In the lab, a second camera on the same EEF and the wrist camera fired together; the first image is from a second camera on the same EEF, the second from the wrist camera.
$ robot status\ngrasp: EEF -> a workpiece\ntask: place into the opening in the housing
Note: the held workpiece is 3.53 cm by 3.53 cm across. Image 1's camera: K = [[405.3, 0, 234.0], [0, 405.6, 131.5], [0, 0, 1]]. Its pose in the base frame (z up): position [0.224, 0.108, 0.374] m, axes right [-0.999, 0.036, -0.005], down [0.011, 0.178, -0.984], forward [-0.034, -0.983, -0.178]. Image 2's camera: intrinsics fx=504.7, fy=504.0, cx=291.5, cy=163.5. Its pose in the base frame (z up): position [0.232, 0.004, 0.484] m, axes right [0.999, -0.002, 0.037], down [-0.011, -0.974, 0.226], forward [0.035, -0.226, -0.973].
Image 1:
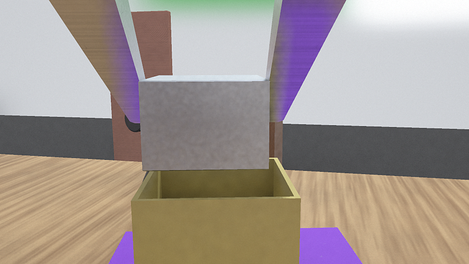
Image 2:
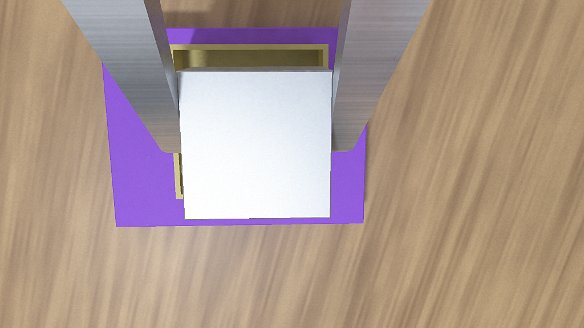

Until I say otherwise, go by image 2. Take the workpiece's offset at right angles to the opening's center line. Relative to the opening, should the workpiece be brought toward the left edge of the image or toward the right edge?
It should be brought toward the left edge.
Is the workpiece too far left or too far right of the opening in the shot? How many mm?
Right, 3 mm
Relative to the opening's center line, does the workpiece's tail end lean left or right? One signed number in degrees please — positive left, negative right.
0
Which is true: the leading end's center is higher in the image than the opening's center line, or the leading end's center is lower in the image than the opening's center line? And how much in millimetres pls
lower, 1 mm
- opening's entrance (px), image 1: (217,175)
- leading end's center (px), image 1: (207,155)
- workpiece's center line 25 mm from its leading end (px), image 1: (206,77)
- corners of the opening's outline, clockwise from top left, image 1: (160,160), (273,158), (294,196), (137,199)
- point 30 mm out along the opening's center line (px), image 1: (215,82)
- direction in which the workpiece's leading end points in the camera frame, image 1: [0.00, 0.98, 0.18]
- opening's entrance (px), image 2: (250,123)
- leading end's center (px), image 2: (259,130)
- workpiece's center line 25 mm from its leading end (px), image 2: (256,147)
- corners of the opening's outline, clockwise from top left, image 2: (172,49), (323,49), (321,192), (180,194)
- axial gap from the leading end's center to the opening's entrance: 6 mm
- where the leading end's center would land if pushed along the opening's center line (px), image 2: (259,126)
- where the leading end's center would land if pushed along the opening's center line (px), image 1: (208,174)
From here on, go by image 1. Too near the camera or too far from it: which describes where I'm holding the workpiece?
Too far from it.
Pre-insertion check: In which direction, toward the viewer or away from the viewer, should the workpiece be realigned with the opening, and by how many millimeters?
Toward the viewer, 1 mm
